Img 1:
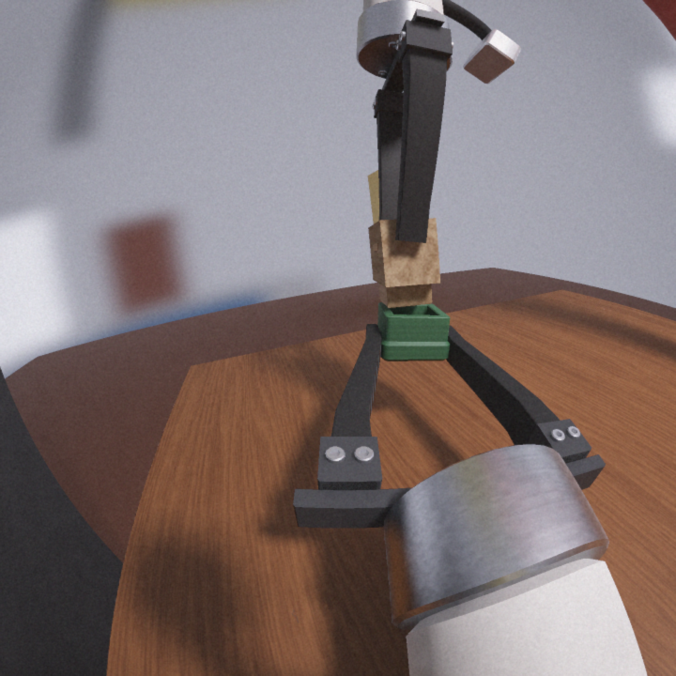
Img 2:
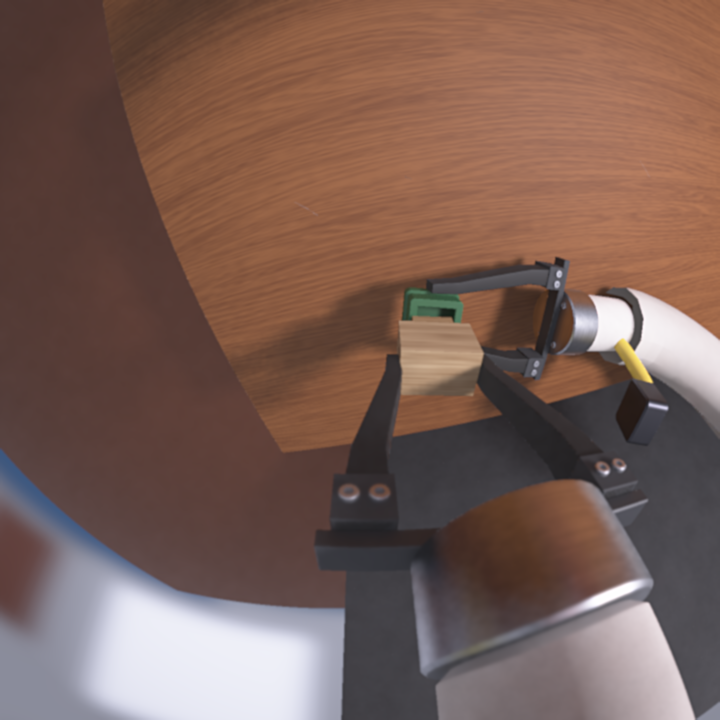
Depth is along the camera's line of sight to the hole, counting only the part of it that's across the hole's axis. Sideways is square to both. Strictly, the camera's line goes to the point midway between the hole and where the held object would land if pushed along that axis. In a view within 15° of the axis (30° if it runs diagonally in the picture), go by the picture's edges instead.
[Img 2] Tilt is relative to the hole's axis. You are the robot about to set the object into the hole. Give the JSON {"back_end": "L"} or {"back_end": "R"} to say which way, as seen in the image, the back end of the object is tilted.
{"back_end": "L"}
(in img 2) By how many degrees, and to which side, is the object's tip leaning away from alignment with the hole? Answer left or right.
6 degrees, right
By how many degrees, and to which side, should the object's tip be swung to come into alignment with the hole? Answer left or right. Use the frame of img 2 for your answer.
6 degrees, left
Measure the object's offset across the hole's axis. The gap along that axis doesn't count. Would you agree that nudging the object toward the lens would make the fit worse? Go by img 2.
No
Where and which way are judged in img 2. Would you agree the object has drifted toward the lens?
No
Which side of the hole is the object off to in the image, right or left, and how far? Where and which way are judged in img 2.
Left, 4.7 mm
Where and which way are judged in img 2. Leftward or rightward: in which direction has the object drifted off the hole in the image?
Leftward
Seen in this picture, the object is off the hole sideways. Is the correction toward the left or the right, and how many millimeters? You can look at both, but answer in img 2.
Toward the right, 4.7 mm
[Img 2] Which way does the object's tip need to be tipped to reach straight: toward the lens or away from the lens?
Away from the lens, by 4°.
